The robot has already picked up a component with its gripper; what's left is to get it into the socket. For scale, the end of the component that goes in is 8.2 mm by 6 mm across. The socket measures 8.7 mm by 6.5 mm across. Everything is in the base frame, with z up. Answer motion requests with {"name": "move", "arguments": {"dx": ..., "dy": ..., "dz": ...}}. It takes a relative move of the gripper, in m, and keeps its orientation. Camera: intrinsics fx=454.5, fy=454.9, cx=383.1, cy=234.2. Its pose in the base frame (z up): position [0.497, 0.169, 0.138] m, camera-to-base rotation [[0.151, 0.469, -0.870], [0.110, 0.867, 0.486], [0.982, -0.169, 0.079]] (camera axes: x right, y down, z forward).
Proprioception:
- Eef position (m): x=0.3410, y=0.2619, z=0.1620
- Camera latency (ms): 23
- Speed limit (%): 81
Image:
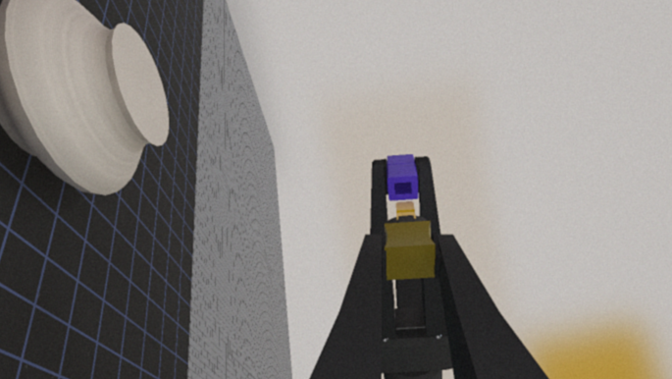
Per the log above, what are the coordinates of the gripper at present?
x=0.3410, y=0.2619, z=0.1620

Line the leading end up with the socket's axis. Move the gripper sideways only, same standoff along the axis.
{"name": "move", "arguments": {"dx": 0.0000, "dy": 0.0000, "dz": 0.0000}}
